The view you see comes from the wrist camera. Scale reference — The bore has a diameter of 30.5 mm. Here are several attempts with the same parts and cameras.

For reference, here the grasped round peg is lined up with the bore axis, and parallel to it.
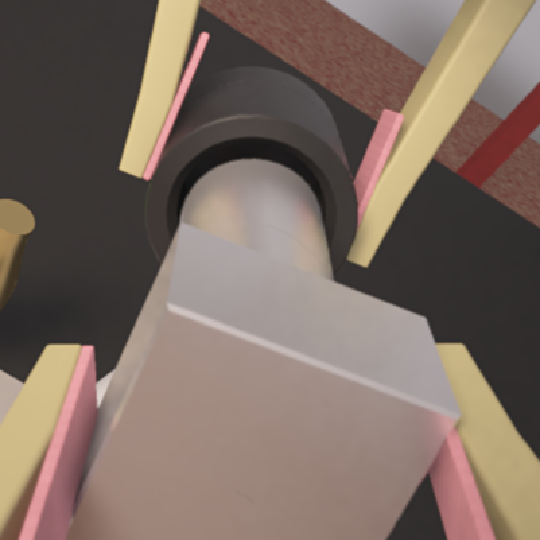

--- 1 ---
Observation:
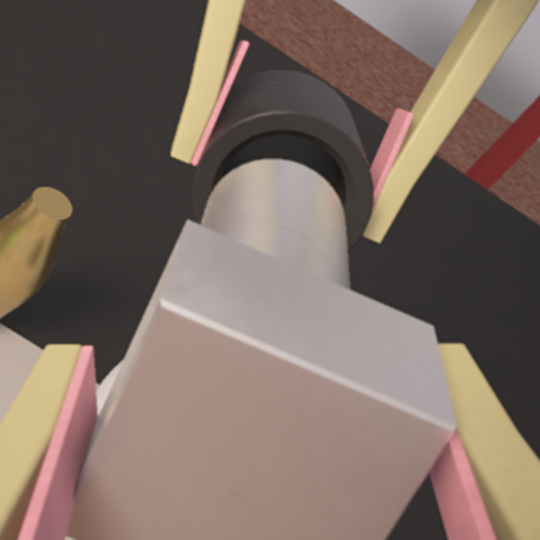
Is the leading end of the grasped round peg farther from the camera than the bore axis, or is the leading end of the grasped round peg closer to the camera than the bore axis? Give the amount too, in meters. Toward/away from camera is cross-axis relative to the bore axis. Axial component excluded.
closer, 0.0090 m
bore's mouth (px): [283, 197]

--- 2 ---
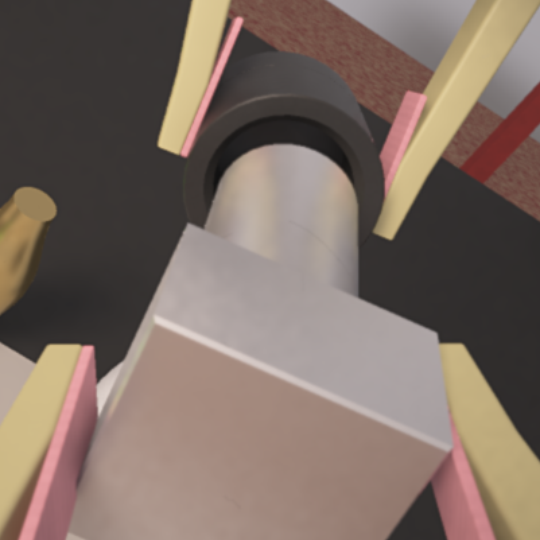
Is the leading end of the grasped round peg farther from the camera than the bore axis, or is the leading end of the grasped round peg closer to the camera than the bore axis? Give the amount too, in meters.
closer, 0.0027 m
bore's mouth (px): [283, 191]
